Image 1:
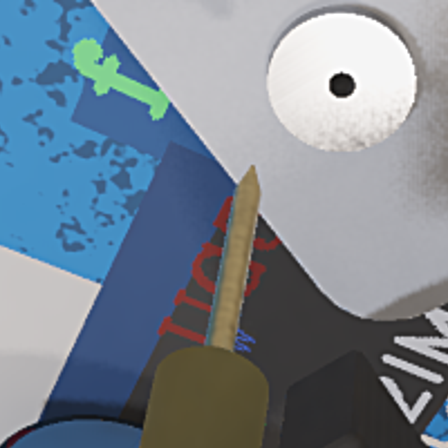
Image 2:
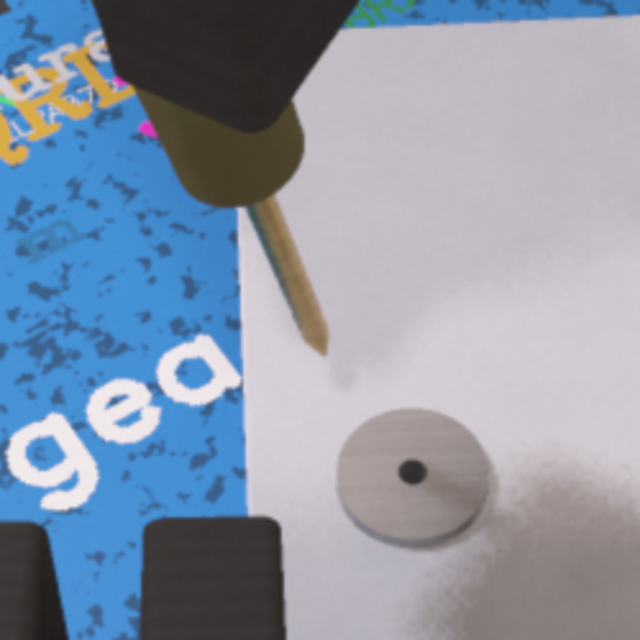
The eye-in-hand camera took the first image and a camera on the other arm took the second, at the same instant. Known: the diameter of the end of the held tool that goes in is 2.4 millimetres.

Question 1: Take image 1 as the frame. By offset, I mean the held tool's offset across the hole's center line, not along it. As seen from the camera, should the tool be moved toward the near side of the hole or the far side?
near

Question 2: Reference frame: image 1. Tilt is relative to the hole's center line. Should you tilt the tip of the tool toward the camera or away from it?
away

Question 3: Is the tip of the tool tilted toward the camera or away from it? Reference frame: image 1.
toward

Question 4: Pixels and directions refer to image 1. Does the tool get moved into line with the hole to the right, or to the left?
right

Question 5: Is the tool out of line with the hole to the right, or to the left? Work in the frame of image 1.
left

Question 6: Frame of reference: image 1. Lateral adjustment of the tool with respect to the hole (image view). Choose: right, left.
Right

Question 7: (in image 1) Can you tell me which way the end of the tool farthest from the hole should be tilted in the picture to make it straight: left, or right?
Right
